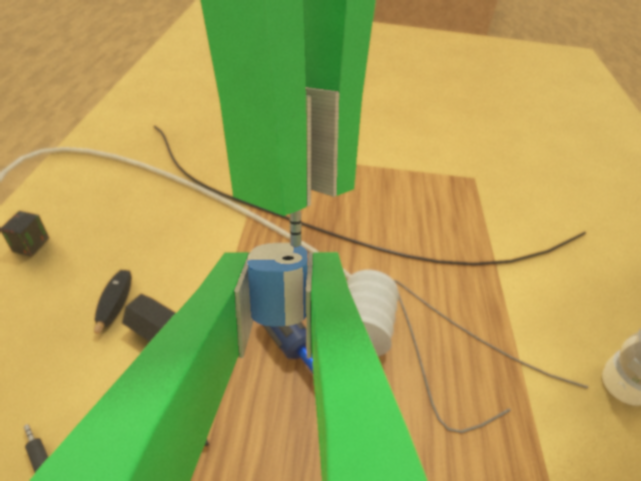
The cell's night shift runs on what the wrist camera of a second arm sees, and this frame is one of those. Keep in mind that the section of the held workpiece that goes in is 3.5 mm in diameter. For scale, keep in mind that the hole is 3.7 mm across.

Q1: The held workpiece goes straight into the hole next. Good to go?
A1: No. Tilt the held workpiece's back end 4° to the far side, pivoting on its tip. Shift the held workpiece 0.0024 m left and 0.0025 m to the near side. Then slide it straight in.
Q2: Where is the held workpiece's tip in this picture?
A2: (295, 245)
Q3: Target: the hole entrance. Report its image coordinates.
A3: (288, 258)
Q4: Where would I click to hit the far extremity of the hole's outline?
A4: (288, 255)
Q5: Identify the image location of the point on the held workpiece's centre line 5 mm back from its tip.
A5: (295, 230)
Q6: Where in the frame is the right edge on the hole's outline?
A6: (294, 258)
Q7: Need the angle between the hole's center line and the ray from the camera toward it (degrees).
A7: 66°
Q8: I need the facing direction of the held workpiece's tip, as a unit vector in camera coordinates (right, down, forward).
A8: [-0.01, 0.90, 0.43]
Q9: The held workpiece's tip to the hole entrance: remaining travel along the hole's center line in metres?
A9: 0.0030 m
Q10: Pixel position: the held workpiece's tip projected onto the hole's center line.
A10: (287, 249)
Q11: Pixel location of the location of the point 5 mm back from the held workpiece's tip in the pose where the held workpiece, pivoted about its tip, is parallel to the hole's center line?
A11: (295, 230)
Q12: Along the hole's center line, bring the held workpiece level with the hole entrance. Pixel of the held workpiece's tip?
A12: (295, 254)
